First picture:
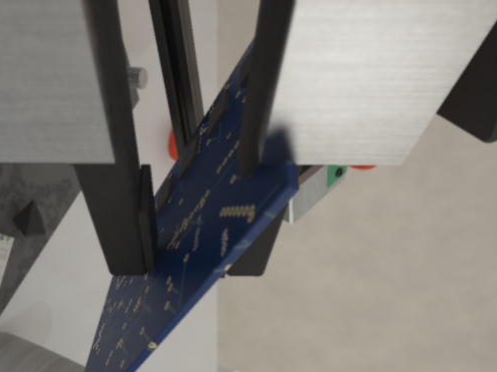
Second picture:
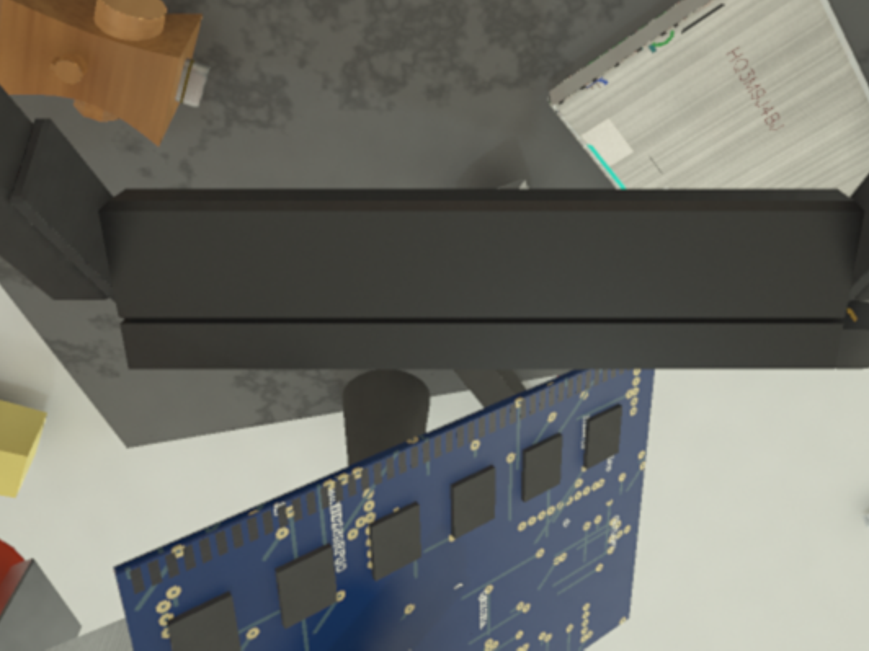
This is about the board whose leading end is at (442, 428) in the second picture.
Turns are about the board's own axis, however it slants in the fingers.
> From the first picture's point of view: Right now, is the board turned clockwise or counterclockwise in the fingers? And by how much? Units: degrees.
clockwise, 28°

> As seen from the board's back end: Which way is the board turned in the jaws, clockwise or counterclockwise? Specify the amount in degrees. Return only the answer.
clockwise, 28°

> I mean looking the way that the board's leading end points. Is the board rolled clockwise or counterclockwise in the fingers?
clockwise
